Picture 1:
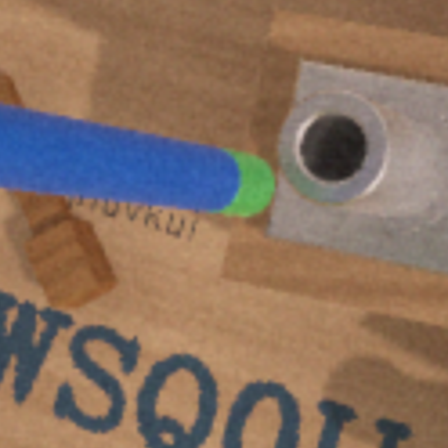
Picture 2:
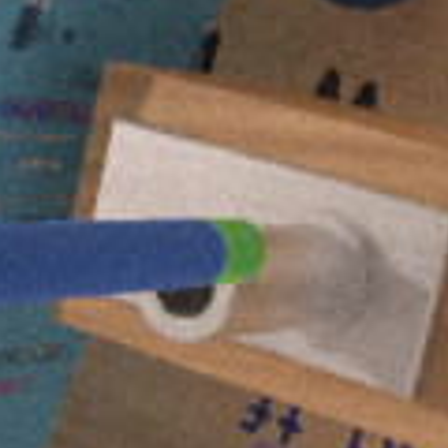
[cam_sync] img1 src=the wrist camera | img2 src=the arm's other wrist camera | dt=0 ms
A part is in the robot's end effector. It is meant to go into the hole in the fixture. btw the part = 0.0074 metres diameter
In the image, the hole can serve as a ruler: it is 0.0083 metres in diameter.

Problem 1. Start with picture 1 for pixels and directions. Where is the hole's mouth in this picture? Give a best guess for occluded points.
(332, 147)

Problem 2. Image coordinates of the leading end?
(248, 185)

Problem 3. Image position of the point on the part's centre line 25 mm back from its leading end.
(155, 170)

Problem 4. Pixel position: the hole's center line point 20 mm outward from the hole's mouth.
(280, 131)

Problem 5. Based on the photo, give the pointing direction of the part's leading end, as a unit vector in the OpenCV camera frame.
[0.31, 0.07, 0.95]

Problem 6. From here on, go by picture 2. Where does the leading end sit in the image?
(239, 250)

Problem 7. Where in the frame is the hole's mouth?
(182, 283)

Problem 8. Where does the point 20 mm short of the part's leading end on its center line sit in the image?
(155, 254)

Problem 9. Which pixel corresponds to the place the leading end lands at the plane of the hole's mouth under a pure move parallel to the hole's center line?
(253, 249)

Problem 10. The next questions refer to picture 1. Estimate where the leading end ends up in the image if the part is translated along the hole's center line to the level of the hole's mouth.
(257, 187)

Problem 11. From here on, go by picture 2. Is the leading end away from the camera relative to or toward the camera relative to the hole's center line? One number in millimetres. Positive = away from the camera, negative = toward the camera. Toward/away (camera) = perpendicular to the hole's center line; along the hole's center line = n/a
-10

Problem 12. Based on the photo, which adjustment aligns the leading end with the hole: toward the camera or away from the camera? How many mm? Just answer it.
10 mm away

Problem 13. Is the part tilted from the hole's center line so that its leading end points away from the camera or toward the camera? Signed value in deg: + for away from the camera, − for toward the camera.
+4.0

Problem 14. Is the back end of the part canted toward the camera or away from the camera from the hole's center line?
Toward

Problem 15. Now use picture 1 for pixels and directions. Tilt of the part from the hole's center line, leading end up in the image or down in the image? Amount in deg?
0.9 deg up

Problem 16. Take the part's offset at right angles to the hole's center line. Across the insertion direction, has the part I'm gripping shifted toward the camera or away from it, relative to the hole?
It has shifted away from the camera.

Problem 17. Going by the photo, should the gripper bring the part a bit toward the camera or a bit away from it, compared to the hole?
A bit toward the camera, 8 mm.

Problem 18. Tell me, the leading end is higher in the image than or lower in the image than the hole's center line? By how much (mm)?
7 mm lower
